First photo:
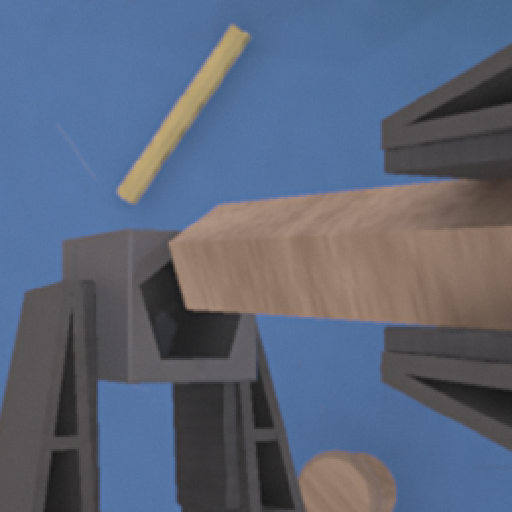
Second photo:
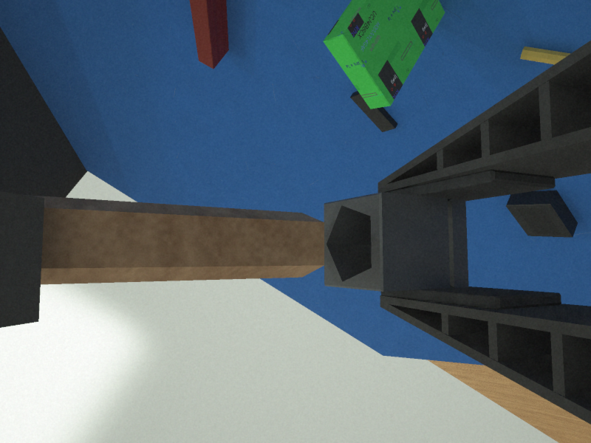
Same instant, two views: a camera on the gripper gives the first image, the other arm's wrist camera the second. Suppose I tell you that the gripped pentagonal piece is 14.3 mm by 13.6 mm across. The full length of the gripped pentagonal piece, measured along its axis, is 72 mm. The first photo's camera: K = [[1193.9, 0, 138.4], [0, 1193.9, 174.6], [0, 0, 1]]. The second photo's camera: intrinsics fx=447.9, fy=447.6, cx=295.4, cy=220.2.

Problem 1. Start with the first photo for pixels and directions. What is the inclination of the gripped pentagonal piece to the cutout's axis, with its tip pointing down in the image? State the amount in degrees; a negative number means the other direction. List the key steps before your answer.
Tip at [218, 262]
50 mm back along its center line: [478, 259]
If it were straight, that would be at [476, 237]
The difference has a component of 21.4 px down in the image
At about 10.89 px/mm, that's 21.4 / 10.89 = 2.0 mm
Its rear end leans asin(2.0 / 50) = 2° that way, so its tip points up in the image
Answer: -2
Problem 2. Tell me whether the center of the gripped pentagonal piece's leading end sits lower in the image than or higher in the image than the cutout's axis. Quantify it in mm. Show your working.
Tip at [218, 262], cutout at [195, 306]
Gap along the axis ≈ 7.0 mm
Pushed straight in, it lands at [193, 264]
Its miss has a component of 41.6 px up in the image
Scale that way ≈ 7.44 px/mm
Offset = 41.6 / 7.44 = 5.6 mm
Answer: 5.6 mm higher
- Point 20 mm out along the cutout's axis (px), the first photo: [271, 304]
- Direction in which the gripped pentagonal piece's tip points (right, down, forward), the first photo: [-0.42, 0.07, 0.91]
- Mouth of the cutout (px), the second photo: [349, 242]
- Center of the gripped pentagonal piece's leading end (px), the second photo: [307, 244]
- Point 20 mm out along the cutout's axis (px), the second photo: [265, 241]
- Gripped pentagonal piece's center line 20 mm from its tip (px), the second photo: [221, 242]
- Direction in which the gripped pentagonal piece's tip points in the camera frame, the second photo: [0.84, 0.04, 0.53]
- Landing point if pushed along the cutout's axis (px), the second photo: [334, 244]
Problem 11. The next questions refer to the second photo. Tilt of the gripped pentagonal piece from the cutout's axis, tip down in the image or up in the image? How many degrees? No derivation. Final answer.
0°
